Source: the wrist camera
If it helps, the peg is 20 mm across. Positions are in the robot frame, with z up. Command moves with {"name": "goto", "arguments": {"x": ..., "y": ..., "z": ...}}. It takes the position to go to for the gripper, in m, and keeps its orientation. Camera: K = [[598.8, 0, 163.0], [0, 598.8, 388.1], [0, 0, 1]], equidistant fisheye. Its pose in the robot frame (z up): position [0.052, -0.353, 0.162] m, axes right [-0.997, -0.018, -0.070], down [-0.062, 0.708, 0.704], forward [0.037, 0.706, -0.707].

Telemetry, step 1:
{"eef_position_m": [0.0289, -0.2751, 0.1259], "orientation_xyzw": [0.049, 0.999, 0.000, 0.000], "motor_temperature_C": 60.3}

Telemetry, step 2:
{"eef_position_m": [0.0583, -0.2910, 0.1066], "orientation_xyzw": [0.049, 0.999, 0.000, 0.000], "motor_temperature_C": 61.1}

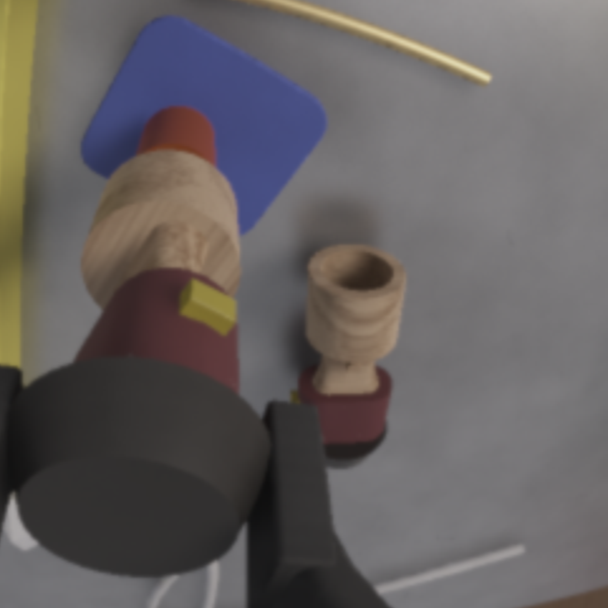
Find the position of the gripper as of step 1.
[0.0289, -0.2751, 0.1259]
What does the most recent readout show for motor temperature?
61.1 C
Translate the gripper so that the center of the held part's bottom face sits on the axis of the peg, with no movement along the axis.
{"name": "goto", "arguments": {"x": 0.0583, "y": -0.2910, "z": 0.1066}}
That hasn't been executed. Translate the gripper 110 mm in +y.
{"name": "goto", "arguments": {"x": 0.0583, "y": -0.1810, "z": 0.1066}}
